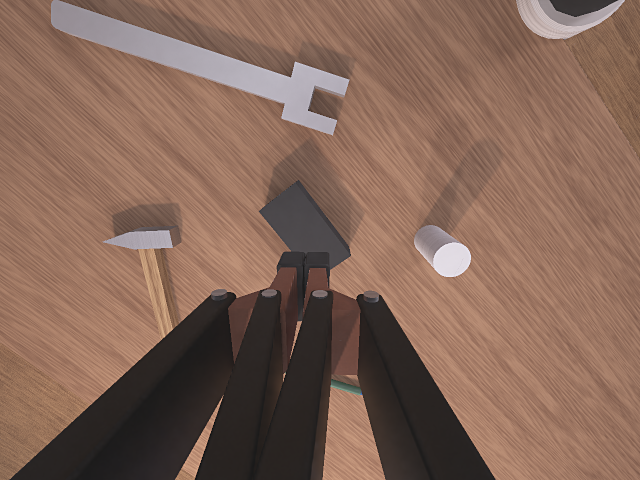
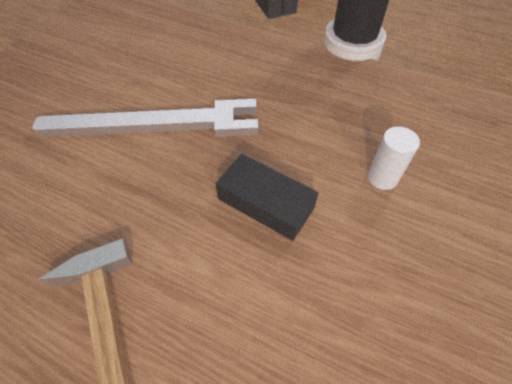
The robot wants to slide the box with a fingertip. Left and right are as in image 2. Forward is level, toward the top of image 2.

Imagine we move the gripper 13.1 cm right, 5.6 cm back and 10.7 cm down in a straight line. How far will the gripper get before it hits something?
All the way
